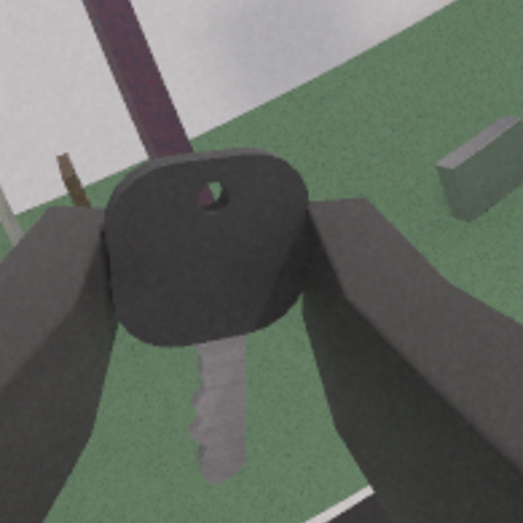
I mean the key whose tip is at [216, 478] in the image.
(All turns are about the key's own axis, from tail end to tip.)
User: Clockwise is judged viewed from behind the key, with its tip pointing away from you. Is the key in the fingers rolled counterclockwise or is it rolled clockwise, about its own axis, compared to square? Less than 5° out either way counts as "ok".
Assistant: counterclockwise

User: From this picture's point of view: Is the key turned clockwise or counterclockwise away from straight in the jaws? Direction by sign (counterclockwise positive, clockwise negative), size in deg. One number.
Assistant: 18

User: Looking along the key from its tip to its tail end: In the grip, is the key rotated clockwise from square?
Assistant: yes

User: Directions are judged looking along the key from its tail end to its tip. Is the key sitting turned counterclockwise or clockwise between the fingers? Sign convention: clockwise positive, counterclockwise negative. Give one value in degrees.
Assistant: -18
